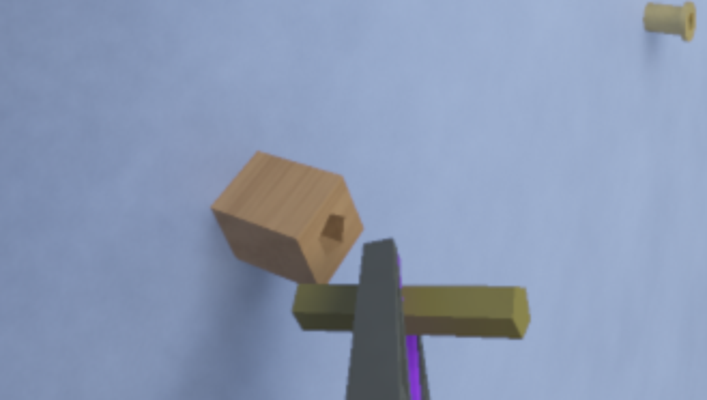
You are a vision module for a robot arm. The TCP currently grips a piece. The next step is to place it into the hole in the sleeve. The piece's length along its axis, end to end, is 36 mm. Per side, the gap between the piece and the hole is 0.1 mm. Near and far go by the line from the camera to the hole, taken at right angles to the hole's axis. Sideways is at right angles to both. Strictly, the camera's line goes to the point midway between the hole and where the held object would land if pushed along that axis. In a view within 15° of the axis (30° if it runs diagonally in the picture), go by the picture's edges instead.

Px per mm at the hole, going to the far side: 3.4
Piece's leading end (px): (303, 304)
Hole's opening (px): (332, 233)
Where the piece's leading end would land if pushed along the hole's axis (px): (293, 300)
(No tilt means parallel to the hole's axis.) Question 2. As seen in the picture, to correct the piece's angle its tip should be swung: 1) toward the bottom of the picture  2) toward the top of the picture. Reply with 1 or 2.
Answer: 2
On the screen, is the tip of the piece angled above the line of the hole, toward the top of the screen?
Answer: No
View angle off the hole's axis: 55.6°
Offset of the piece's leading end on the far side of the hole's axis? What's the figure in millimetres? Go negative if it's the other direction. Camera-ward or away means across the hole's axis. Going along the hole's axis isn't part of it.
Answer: -4.3
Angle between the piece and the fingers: 70.5°
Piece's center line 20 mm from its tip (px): (416, 307)
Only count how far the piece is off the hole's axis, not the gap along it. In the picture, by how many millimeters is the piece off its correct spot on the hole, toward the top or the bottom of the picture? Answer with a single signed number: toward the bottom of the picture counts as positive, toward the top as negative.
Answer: +11.4 mm
